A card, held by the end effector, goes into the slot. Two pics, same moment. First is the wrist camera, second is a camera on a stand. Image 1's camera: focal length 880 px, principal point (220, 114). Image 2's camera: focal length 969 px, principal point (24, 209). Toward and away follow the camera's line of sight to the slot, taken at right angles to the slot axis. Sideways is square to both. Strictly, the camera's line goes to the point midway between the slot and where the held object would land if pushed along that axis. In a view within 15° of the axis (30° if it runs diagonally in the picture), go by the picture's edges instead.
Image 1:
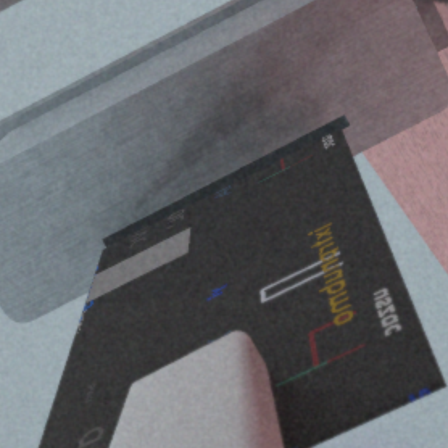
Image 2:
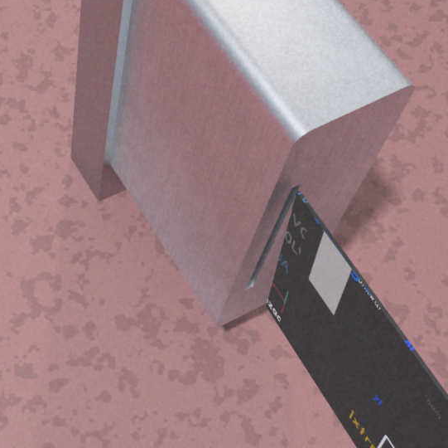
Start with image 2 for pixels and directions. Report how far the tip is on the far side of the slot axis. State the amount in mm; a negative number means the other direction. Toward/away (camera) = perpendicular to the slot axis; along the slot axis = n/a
-1.4
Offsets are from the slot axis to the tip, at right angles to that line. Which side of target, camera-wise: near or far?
Near.
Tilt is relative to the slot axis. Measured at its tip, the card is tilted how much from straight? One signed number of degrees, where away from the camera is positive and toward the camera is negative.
+7.6°
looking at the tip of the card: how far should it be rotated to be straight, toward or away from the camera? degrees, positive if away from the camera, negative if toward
-7.6°
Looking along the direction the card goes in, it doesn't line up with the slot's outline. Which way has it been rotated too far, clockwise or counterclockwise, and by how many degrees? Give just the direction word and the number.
counterclockwise 1.5
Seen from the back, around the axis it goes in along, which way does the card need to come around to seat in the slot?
Clockwise
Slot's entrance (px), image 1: (225, 182)
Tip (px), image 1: (220, 191)
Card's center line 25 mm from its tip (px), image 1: (218, 245)
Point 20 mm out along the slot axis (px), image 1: (231, 209)
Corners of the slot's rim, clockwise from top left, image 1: (101, 239), (344, 114), (350, 125), (107, 250)
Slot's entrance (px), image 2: (270, 242)
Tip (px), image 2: (281, 253)
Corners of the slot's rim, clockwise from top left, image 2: (291, 188), (301, 183), (252, 286), (244, 290)
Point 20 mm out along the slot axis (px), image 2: (316, 306)
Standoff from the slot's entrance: 4.4 mm
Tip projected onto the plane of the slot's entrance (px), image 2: (271, 239)
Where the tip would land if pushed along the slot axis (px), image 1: (219, 186)
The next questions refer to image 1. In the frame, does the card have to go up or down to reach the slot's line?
It has to go up in the frame.
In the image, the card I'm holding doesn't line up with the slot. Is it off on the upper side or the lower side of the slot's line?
lower
